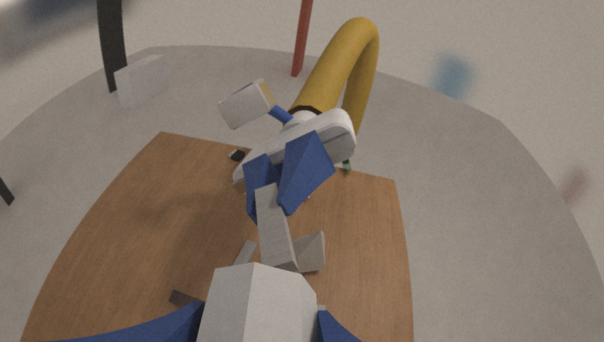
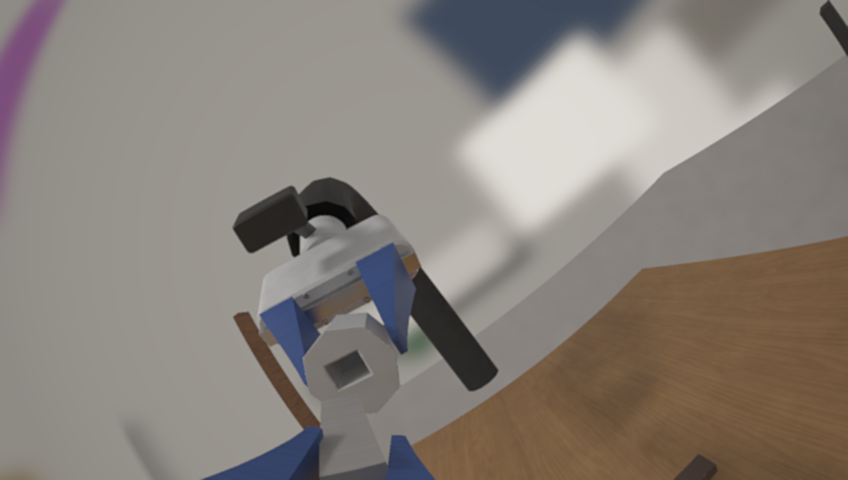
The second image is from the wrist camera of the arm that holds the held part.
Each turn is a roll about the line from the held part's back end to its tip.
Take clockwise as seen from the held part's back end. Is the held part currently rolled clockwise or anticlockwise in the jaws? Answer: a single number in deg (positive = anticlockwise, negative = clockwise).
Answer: 15.0
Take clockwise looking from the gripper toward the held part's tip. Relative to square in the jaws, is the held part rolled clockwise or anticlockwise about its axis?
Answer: Anticlockwise
